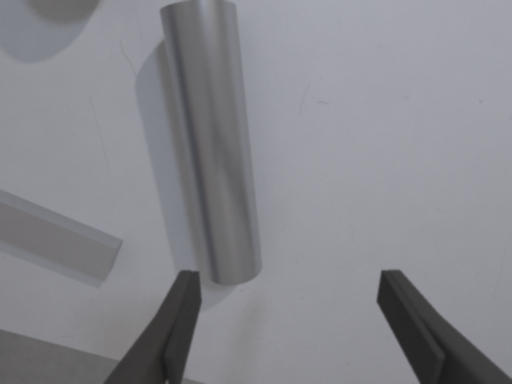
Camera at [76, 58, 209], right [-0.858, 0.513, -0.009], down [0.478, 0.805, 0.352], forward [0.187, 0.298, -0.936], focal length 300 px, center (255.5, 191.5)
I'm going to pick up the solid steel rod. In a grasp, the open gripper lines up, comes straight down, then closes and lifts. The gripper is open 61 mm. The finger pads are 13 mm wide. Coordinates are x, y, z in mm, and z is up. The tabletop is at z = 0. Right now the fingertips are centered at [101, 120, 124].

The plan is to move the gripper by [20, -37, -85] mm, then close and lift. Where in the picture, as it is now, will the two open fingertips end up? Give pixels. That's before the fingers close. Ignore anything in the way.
[162, 162] and [266, 161]

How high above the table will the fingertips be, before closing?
39 mm

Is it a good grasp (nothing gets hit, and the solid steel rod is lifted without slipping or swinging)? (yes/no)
no
